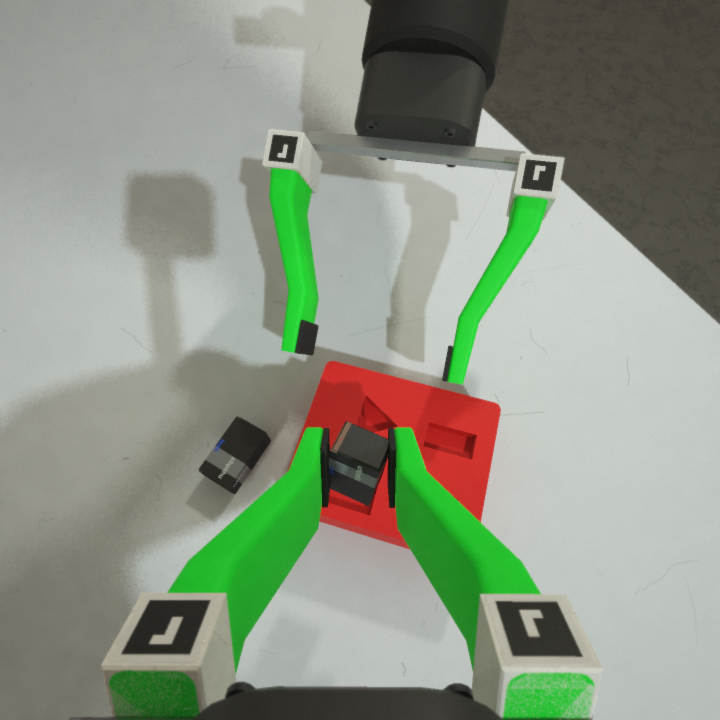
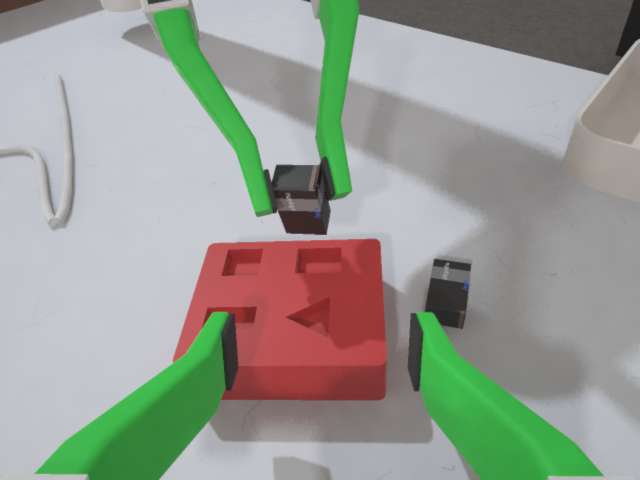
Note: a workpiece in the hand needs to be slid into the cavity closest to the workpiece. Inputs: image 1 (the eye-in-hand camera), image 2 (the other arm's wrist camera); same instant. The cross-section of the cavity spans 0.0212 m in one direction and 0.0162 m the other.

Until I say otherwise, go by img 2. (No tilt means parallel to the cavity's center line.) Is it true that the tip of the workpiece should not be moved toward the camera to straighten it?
No
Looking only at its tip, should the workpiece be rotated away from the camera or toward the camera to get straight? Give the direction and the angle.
Toward the camera, 13°
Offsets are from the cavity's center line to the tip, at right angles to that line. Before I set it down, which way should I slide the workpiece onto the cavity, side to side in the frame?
Right
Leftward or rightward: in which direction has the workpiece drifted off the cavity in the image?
Leftward
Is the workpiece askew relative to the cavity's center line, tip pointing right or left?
right
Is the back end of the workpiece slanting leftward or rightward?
It slants leftward.
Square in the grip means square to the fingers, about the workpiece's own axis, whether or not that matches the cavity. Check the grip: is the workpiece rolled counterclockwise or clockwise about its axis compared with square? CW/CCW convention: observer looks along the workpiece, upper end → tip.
clockwise
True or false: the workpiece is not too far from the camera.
False
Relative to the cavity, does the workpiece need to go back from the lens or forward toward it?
Forward toward the lens, 1.5 mm.
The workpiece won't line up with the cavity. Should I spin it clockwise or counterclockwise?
Spin it 7° counterclockwise.
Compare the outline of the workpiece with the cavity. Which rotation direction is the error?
Clockwise
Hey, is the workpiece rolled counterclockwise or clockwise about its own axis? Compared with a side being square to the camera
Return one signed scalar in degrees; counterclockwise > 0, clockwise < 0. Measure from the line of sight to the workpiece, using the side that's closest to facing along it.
-23
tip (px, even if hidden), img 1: [353, 482]
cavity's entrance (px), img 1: [351, 489]
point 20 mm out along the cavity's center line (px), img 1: [349, 479]
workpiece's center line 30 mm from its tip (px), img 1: [361, 446]
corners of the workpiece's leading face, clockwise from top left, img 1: [340, 462], [378, 479], [367, 504], [328, 486]
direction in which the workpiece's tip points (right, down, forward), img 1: [-0.10, 0.61, 0.79]
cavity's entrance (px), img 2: [318, 260]
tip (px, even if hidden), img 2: [309, 223]
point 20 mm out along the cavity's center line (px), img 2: [314, 228]
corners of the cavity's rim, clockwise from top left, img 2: [297, 248], [341, 247], [340, 272], [294, 273]
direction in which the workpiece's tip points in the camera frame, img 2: [0.15, 0.54, 0.83]
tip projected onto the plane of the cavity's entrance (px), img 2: [313, 258]
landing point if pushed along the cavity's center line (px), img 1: [355, 493]
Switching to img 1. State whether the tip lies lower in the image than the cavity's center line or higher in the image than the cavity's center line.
lower
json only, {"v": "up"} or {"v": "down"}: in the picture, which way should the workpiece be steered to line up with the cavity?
{"v": "up"}
